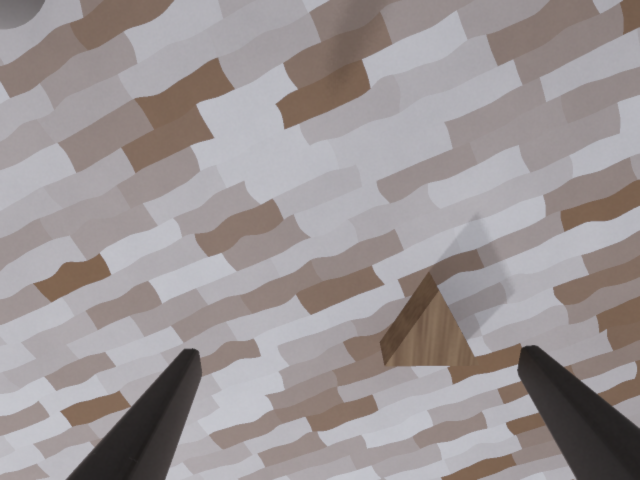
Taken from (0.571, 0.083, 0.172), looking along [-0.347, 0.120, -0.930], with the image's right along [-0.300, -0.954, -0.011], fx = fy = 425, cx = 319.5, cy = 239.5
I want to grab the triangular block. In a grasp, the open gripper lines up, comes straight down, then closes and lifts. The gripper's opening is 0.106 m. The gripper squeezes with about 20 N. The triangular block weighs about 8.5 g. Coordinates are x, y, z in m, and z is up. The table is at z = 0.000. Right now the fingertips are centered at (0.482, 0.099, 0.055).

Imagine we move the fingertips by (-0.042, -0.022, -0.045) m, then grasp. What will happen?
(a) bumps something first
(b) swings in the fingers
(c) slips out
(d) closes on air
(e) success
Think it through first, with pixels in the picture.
Open fingertips: (307, 360) and (539, 358)
Their height above the table: 0.010 m
Way in: clear.
The fingers overlap it by 0.008 m from their tips.
Width at the pads: 0.041 m
Once gripped, the pads press on it head-on.
Weight: about 8.5 g
Center of mass: (429, 330), 0.012 m horizontally from the middle of where it's gripped
The pads can hold that.
Answer: e
